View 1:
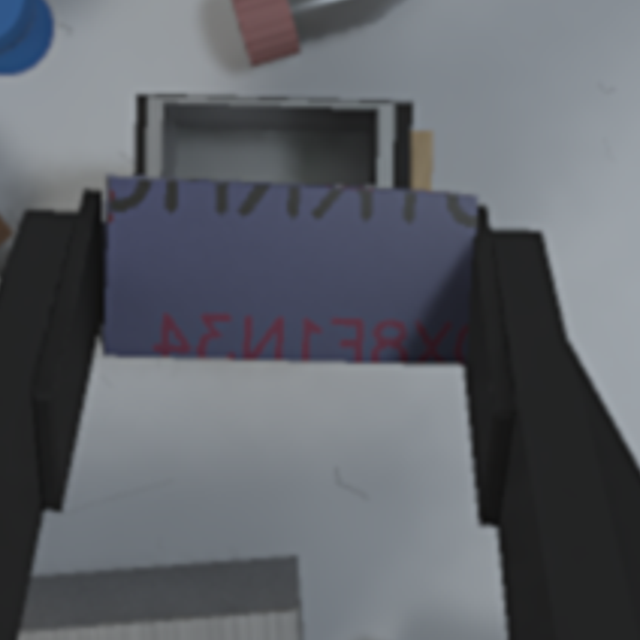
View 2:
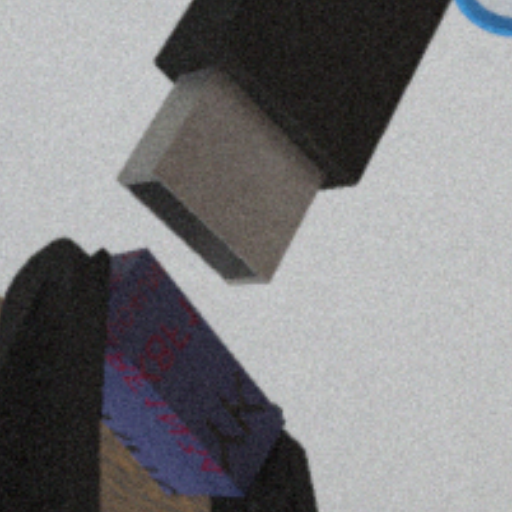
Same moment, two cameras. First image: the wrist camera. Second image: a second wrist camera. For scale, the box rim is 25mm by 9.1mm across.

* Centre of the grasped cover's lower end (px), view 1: (273, 263)
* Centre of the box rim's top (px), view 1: (270, 144)
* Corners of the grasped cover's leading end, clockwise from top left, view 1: (105, 174), (442, 190), (433, 347), (99, 338)
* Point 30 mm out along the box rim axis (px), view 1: (264, 98)
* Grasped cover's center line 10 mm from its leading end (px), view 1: (290, 272)
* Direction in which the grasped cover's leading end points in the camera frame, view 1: [-0.19, -0.08, 0.98]
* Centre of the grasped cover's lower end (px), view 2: (181, 340)
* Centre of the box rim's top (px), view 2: (193, 231)
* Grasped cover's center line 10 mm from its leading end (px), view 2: (141, 400)
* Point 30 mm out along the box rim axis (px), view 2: (89, 413)
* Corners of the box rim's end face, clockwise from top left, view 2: (115, 179), (152, 172), (269, 283), (229, 285)
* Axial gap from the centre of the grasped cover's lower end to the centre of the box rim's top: 19 mm
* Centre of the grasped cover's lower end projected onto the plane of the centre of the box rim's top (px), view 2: (247, 220)
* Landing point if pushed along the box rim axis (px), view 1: (276, 272)
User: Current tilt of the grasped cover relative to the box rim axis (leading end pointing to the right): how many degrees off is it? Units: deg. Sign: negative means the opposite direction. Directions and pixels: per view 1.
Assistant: -8.8
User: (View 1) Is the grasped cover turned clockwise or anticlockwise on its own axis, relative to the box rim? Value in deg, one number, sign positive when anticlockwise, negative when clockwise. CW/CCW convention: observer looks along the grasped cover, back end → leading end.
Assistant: -0.8
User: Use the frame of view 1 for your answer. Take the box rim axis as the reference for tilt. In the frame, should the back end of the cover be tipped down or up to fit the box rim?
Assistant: up
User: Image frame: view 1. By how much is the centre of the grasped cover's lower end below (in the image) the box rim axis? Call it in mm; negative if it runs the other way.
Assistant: 13
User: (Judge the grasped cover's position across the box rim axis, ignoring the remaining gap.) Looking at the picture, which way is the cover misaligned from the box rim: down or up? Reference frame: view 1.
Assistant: Down
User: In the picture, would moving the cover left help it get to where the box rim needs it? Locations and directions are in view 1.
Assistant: Yes
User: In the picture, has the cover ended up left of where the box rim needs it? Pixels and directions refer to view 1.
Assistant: No
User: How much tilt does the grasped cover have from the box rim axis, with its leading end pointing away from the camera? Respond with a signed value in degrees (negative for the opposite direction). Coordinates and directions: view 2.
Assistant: 10.6
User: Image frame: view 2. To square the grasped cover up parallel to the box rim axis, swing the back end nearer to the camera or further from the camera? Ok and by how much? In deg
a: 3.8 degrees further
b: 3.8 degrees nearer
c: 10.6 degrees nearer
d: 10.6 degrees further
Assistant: d
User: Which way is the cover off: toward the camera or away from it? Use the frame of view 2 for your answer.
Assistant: Toward the camera, 12 mm.
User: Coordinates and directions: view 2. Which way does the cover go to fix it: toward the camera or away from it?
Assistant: Away from the camera, 12 mm.
